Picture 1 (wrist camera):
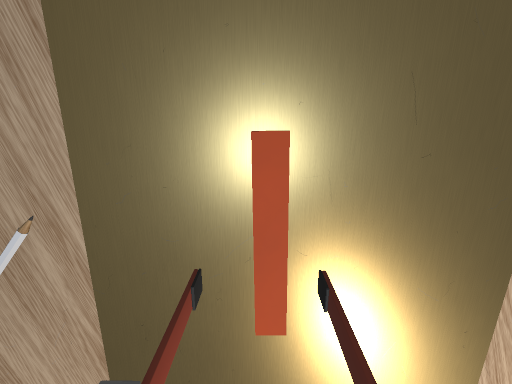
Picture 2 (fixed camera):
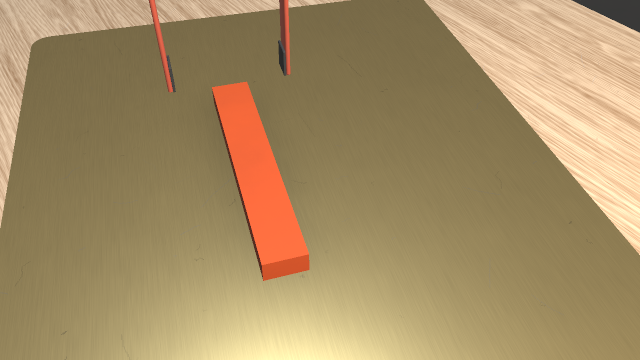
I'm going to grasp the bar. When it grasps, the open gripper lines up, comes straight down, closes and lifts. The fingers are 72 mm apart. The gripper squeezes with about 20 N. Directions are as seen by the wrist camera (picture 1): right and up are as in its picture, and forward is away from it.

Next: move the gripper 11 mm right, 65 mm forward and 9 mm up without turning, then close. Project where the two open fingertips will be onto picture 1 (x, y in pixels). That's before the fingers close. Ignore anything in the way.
(230, 242) and (312, 243)

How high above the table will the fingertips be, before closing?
18 mm

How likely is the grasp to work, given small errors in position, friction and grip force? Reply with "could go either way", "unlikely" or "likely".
could go either way

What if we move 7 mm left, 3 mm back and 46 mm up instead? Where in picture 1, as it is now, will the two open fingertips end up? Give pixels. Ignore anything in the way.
(189, 205) and (306, 205)

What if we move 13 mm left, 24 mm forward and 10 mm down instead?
(191, 281) and (290, 282)

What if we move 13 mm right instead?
(222, 279) and (338, 280)

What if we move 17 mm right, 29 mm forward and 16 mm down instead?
(233, 287) and (331, 288)

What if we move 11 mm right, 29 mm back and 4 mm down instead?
(211, 306) and (353, 308)

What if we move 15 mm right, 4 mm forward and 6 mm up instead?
(226, 267) and (340, 269)

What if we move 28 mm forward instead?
(210, 265) and (308, 266)
